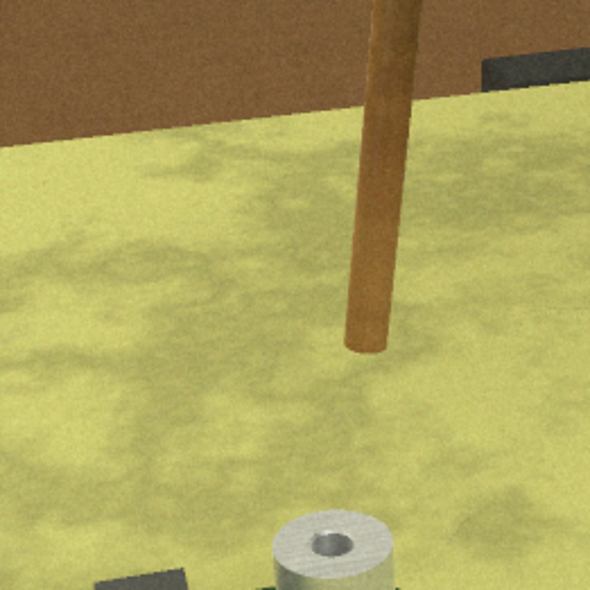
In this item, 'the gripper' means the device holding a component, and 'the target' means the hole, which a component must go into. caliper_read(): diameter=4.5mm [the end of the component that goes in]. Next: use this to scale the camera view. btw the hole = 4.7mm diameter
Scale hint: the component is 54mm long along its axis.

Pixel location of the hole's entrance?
[332, 542]
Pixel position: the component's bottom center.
[365, 344]
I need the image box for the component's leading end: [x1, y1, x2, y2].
[343, 334, 386, 354]
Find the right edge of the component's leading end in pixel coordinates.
[387, 345]
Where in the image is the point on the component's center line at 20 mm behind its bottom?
[382, 159]
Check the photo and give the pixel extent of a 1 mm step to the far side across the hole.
5.1
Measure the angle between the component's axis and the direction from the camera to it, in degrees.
63
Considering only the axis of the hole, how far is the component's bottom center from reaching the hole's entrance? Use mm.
24 mm
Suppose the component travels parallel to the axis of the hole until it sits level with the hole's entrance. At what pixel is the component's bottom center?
[374, 538]
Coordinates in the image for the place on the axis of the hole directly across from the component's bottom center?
[319, 348]
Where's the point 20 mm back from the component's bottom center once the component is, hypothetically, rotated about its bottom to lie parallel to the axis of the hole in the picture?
[356, 158]
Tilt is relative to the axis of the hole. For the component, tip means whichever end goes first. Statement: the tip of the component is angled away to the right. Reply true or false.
false
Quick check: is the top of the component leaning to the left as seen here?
No.
